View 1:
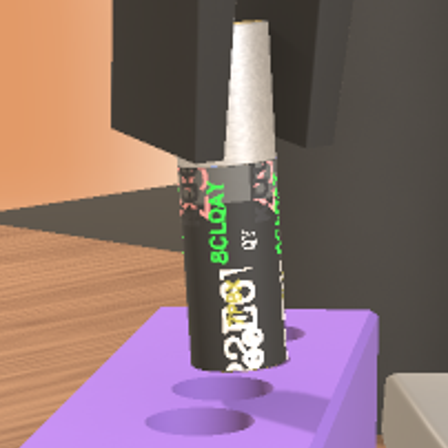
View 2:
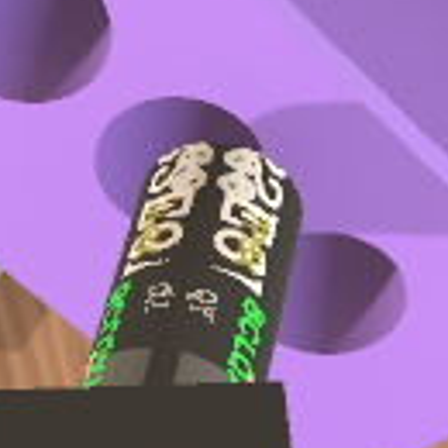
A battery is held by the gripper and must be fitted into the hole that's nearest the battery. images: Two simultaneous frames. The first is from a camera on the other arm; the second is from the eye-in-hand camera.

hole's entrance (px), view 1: [222, 388]
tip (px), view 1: [239, 363]
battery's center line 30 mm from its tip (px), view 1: [226, 163]
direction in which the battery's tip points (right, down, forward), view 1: [0.09, 0.97, 0.22]
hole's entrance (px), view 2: [180, 168]
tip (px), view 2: [221, 205]
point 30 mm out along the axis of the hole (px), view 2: [132, 407]
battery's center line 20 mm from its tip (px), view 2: [178, 367]
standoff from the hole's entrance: 5 mm
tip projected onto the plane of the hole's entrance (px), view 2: [227, 171]
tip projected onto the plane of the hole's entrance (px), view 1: [239, 393]
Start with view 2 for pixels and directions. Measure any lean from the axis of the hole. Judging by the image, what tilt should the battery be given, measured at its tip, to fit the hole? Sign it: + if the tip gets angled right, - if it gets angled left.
-3.4°
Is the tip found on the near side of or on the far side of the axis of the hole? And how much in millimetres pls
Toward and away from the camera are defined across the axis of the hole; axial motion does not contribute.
near side, 1 mm
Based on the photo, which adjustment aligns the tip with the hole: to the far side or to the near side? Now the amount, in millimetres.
far side, 1 mm
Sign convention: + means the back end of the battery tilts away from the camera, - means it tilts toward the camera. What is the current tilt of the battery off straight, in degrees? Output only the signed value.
+1.8
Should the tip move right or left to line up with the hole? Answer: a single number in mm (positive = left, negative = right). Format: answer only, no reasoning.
4
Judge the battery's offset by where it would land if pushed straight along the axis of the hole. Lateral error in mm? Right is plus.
4 mm
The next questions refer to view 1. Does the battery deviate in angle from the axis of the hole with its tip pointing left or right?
right
